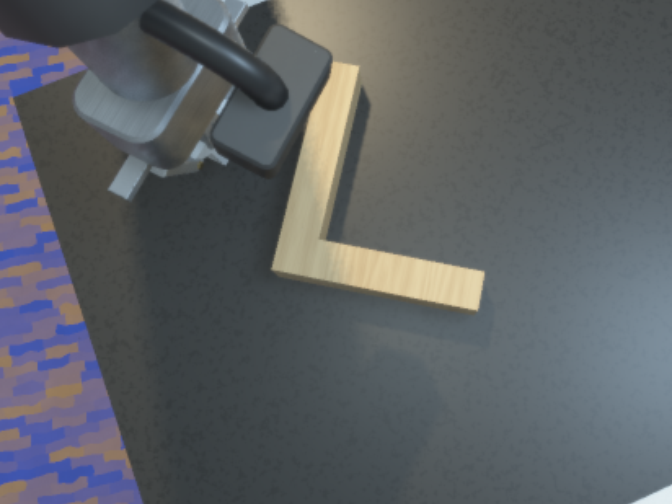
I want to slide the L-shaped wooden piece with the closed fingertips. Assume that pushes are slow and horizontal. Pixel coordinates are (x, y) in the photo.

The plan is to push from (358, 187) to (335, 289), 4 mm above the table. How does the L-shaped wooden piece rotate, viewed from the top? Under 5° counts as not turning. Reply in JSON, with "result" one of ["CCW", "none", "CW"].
{"result": "none"}
